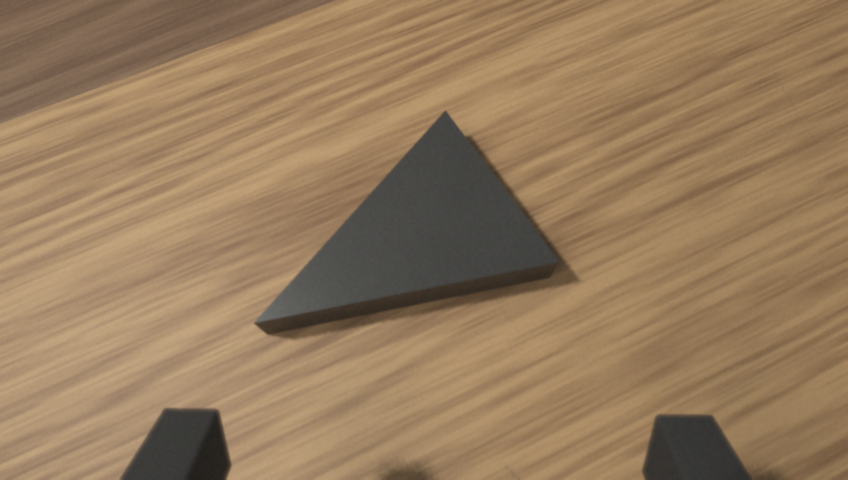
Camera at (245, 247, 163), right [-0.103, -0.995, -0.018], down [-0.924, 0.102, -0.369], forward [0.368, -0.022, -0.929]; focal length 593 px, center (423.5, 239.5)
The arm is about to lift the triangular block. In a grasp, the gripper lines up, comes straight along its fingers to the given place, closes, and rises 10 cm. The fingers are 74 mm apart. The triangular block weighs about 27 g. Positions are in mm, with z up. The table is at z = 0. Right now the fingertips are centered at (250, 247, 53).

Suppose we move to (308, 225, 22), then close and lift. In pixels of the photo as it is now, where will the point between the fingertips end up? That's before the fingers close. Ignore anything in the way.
(491, 204)

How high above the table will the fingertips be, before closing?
22 mm

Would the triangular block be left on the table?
Yes
